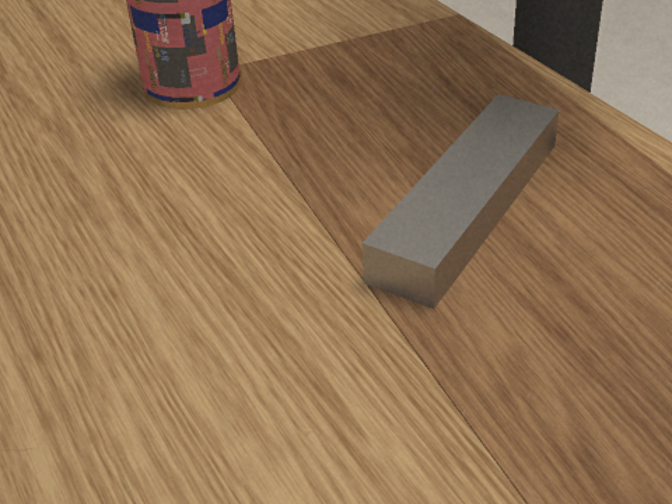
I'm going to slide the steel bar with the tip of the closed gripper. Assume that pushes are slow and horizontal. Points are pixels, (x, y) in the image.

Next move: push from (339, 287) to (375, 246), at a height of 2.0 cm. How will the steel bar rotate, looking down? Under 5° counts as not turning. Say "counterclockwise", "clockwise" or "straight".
straight
